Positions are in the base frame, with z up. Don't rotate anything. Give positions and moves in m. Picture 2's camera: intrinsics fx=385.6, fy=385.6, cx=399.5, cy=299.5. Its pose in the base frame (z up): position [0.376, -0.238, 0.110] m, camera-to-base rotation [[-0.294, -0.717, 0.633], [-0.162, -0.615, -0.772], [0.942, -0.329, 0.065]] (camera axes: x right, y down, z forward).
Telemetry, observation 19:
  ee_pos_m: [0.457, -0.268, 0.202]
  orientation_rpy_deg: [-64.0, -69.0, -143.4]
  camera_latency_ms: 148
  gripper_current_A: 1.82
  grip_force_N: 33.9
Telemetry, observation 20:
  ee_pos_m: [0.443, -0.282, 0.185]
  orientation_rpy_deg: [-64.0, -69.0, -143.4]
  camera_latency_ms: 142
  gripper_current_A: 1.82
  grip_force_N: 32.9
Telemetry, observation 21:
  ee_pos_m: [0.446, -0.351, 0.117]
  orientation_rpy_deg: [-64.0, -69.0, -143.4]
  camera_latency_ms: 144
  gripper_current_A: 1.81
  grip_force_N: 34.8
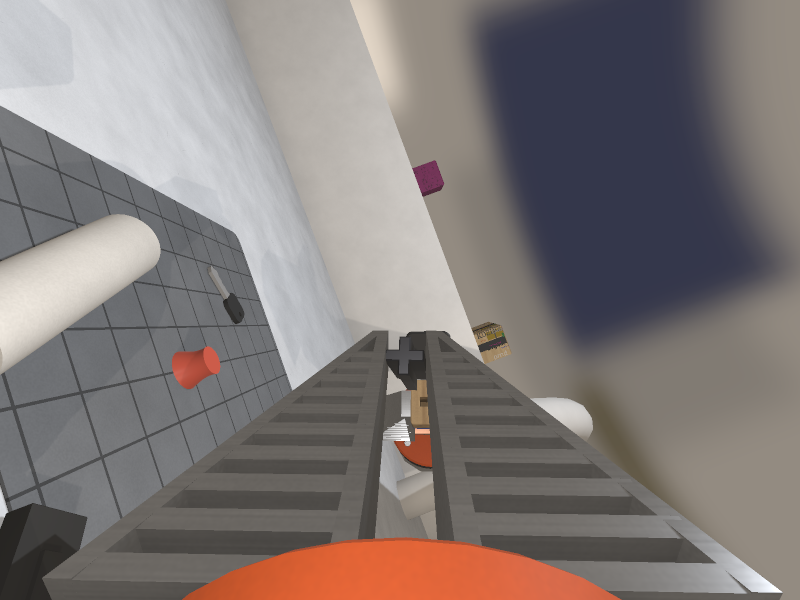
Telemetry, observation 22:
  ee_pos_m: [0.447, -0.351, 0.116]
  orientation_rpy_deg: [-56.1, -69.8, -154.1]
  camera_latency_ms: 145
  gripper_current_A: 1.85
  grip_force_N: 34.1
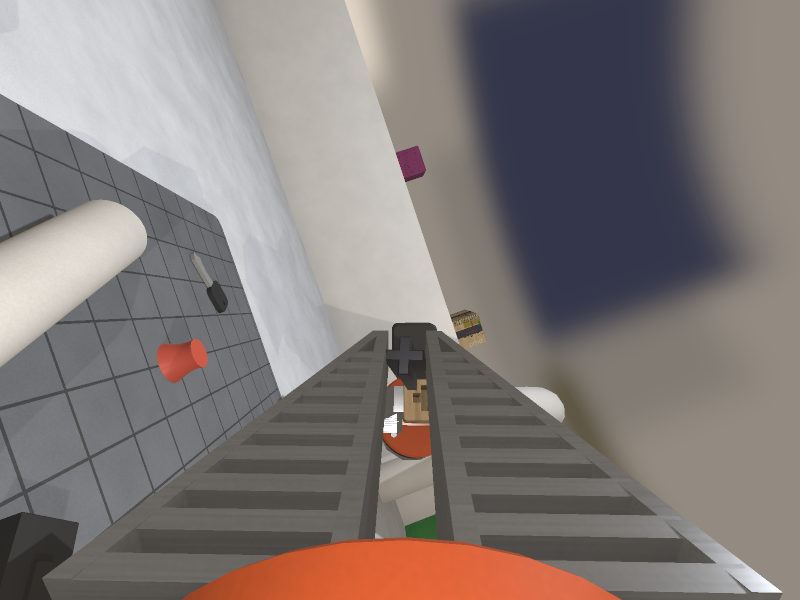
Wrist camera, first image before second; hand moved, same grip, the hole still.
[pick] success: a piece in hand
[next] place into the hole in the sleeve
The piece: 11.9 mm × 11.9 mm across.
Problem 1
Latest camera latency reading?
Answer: 145 ms
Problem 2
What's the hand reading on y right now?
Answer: -0.351 m
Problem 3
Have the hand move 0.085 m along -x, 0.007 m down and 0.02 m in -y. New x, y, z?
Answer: [0.362, -0.371, 0.109]
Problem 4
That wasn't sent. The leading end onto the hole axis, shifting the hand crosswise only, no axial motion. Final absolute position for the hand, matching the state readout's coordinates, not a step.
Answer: [0.443, -0.353, 0.123]
